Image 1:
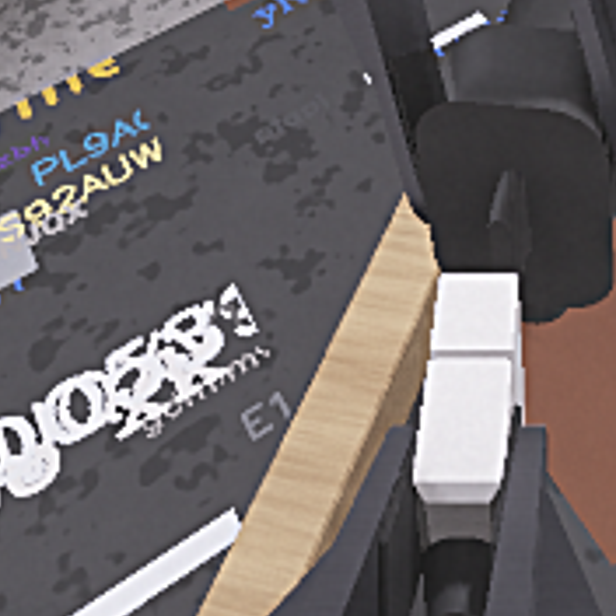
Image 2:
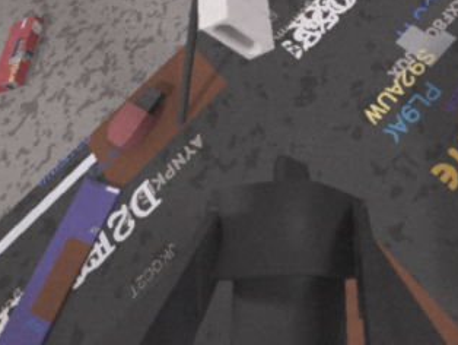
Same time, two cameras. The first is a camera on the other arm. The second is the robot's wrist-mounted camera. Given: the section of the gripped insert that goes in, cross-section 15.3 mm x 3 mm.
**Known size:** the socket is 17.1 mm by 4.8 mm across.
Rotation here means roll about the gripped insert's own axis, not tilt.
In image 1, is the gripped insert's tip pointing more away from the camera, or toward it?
Toward

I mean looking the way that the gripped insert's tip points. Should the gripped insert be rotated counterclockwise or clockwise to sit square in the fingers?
Clockwise
